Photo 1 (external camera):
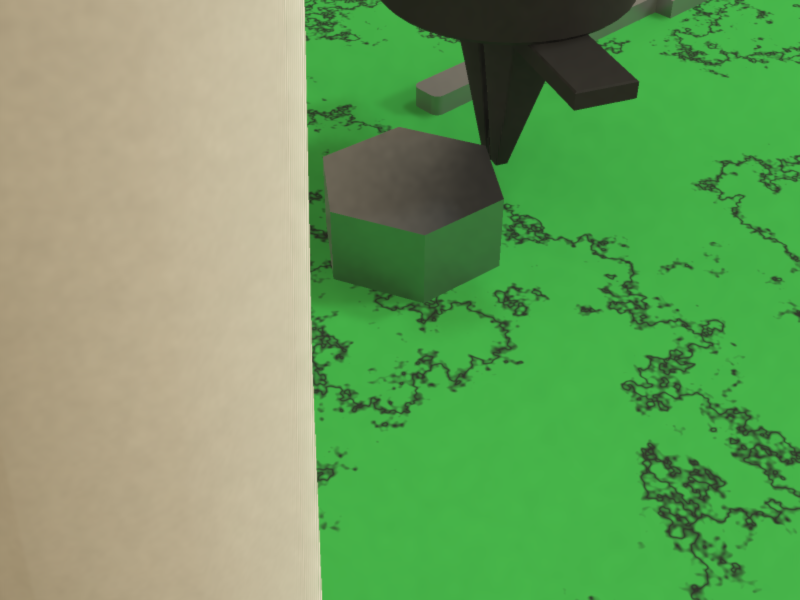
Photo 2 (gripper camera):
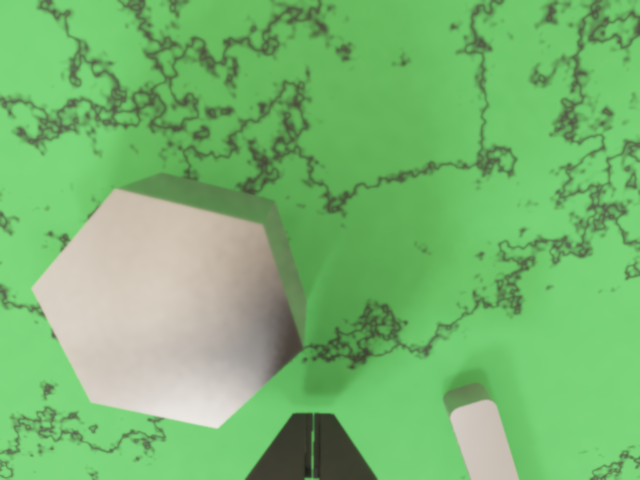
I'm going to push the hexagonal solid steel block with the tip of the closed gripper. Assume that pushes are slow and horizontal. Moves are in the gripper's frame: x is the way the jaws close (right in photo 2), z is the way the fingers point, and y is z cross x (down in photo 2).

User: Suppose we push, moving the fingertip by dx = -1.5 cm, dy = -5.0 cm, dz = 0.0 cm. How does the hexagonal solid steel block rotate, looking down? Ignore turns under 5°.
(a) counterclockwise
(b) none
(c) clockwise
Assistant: a

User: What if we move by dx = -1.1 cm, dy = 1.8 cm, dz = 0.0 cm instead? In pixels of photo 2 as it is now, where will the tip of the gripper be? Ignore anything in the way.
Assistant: (277, 465)

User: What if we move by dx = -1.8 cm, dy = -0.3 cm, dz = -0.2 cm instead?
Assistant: (252, 413)
